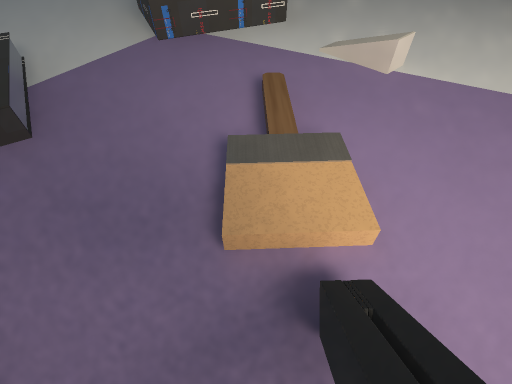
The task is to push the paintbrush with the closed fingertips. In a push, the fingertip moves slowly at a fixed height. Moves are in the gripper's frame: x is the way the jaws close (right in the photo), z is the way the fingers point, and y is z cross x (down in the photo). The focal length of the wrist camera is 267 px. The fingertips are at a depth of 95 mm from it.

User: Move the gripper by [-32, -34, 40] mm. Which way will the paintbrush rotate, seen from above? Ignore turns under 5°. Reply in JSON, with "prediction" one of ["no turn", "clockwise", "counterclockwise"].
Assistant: {"prediction": "clockwise"}

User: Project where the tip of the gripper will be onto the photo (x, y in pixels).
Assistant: [252, 199]
